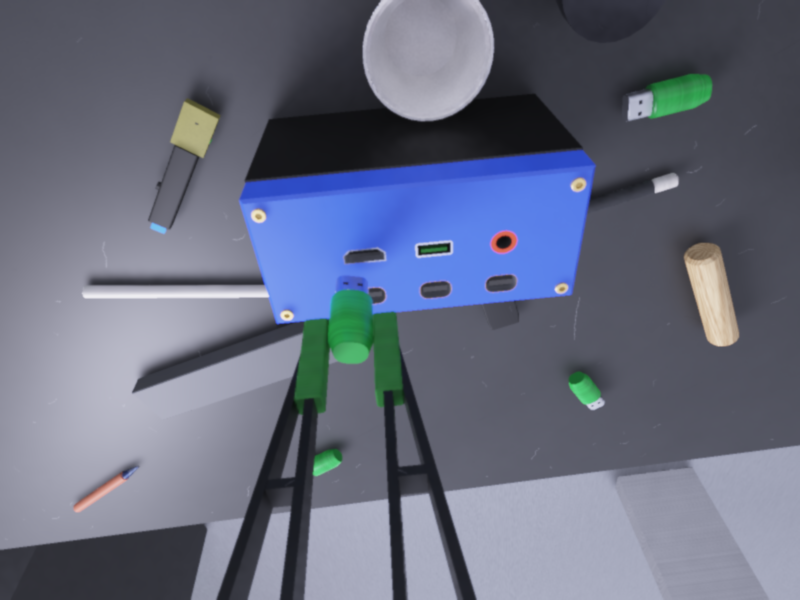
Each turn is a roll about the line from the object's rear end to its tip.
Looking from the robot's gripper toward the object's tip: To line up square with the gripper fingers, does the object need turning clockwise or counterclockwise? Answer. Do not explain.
counterclockwise

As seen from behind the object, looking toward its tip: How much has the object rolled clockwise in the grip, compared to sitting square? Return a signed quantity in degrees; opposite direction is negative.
14
